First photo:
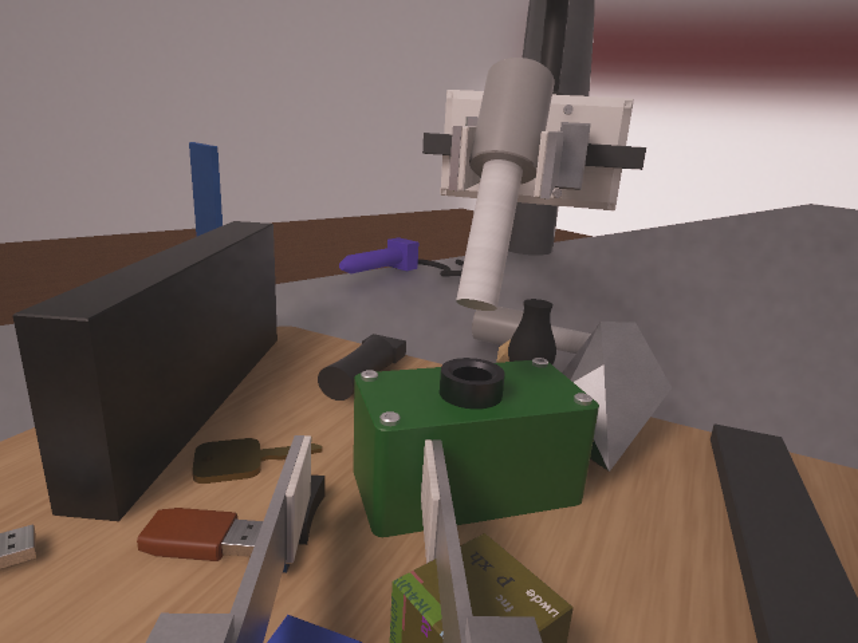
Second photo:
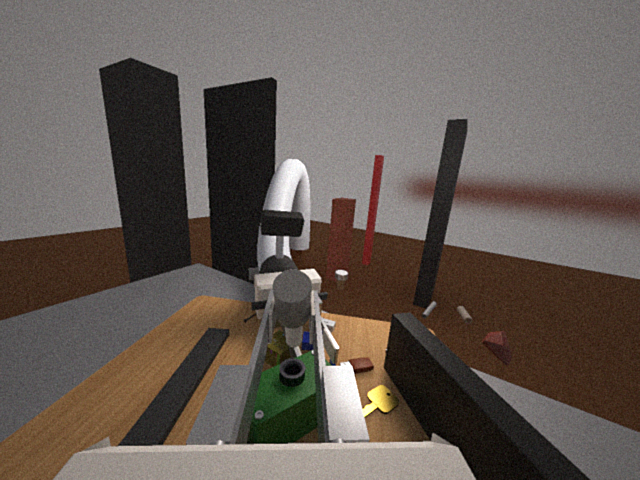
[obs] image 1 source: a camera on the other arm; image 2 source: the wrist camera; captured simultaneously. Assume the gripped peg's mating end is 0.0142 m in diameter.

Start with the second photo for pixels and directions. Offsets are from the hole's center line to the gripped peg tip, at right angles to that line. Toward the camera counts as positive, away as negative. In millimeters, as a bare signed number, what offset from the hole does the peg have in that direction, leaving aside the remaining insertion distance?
-5
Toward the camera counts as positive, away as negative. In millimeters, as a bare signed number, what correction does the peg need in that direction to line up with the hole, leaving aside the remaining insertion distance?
5
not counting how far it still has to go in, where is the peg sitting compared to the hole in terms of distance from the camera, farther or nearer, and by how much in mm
farther, 5 mm
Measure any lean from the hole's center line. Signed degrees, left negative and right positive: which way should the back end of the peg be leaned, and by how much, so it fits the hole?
+2°
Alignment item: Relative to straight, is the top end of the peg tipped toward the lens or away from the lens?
The top end is tipped 31° toward the lens.
